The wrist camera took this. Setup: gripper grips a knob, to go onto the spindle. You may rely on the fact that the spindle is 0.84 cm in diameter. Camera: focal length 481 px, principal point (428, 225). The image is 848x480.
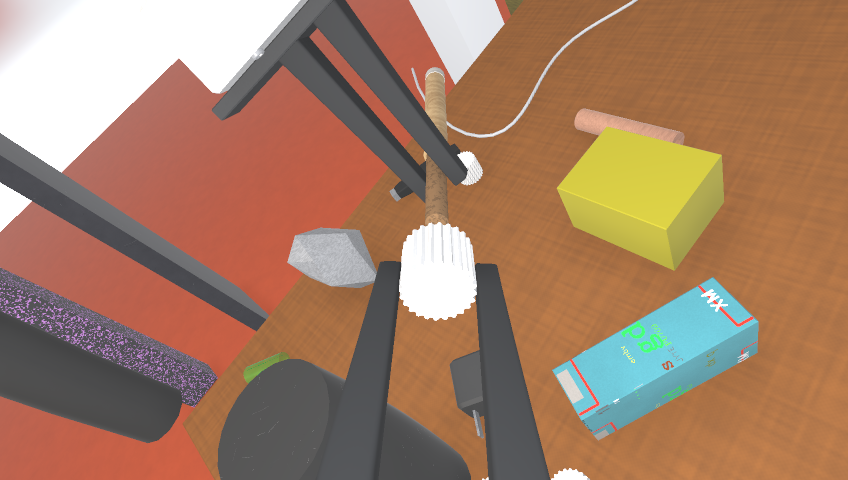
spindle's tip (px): (436, 224)
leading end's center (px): (437, 251)
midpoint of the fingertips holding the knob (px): (438, 269)
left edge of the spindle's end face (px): (427, 224)
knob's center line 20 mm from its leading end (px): (438, 291)
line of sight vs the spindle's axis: 38 deg
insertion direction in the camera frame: [0.01, -0.62, 0.78]
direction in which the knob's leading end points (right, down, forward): [0.01, -0.56, 0.83]
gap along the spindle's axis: 14.3 mm
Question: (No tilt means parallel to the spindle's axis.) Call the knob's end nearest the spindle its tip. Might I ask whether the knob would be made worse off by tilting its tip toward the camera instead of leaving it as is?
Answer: No
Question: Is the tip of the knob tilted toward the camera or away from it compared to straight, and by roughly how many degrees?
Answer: Away from the camera, 5°
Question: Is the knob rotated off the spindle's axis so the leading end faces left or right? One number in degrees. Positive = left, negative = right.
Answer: 0
